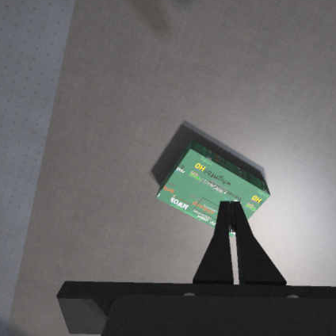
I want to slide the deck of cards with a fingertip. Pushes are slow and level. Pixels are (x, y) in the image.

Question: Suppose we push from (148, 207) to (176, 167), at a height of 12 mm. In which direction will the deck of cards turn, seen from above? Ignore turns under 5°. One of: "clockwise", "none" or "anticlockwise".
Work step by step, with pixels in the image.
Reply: In the image, it goes mostly up.
The center of mass is at (213, 190).
The push's line passes left of the center of mass.
Pushing up, left of the center of mass, turns it clockwise.
Answer: clockwise
